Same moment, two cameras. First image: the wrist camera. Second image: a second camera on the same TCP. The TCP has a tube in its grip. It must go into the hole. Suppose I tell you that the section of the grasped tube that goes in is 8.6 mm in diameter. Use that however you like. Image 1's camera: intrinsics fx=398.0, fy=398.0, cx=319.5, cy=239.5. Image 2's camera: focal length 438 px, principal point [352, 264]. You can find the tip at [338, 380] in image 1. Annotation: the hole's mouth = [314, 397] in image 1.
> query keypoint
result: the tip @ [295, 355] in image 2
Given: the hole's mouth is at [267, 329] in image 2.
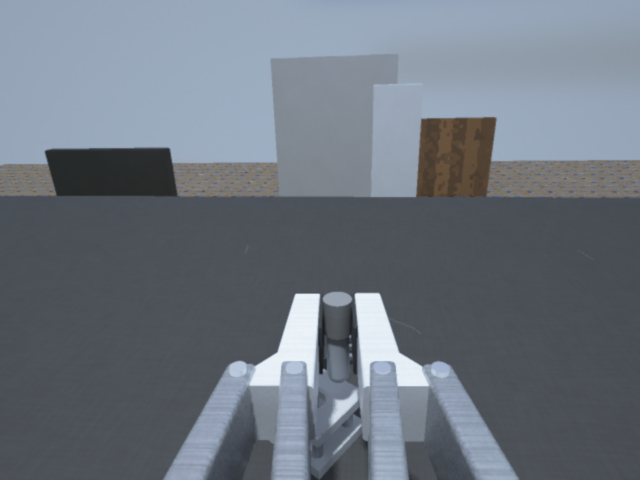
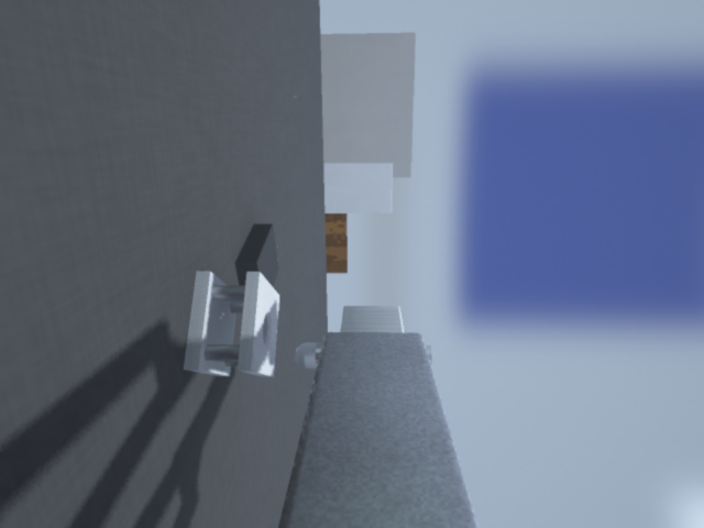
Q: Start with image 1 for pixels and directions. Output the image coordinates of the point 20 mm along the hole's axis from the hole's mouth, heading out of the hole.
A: [312, 356]
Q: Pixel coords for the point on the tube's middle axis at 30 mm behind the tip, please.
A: [337, 313]
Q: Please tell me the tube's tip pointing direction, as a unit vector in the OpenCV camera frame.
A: [0.03, 0.93, 0.36]
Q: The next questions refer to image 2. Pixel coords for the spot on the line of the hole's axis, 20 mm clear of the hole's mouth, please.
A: [327, 330]
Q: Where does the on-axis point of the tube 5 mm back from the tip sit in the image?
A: [309, 355]
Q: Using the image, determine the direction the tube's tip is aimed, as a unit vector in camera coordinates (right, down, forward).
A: [-1.00, -0.01, 0.04]
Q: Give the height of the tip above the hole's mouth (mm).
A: 8.7 mm
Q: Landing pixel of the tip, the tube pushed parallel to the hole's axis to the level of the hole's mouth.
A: [269, 354]
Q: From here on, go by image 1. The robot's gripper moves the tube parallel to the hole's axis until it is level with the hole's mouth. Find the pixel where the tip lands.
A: [338, 397]
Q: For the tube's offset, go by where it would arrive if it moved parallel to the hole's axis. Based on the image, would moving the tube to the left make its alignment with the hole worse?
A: No
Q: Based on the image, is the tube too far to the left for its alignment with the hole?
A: No
